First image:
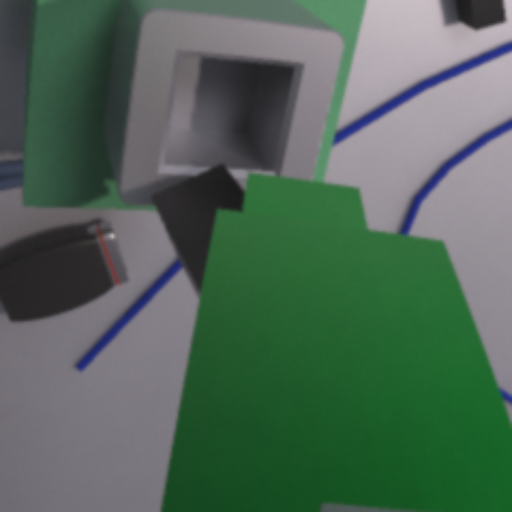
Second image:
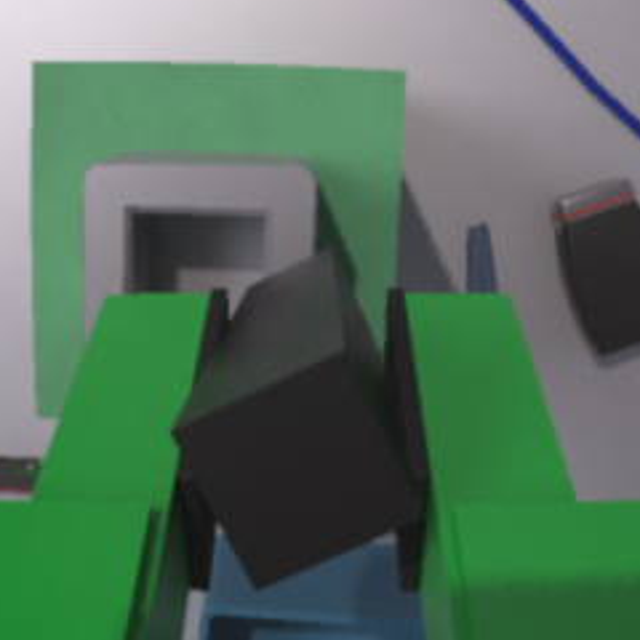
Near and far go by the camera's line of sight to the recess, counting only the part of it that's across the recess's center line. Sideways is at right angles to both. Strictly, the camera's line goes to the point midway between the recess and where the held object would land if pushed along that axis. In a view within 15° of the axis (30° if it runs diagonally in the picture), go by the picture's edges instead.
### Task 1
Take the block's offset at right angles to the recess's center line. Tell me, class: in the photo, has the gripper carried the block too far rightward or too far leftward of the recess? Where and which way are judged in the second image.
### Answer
It has carried it too far rightward.
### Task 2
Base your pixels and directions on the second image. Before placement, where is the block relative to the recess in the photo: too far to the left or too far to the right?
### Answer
It's too far to the right.
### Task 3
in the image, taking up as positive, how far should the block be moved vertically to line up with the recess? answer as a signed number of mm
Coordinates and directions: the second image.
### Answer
+4.1 mm
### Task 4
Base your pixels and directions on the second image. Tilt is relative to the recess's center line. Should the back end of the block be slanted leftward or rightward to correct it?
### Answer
It should be slanted rightward.
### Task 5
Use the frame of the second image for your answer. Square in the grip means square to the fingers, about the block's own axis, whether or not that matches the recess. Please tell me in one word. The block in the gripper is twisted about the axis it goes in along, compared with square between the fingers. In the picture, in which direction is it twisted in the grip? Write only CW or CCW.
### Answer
CCW
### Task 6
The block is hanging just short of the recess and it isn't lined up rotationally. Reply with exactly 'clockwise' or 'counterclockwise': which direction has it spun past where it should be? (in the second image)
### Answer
counterclockwise
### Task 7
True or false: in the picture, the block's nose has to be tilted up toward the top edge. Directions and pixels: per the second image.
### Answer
True
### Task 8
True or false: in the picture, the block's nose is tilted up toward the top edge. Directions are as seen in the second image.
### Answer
False
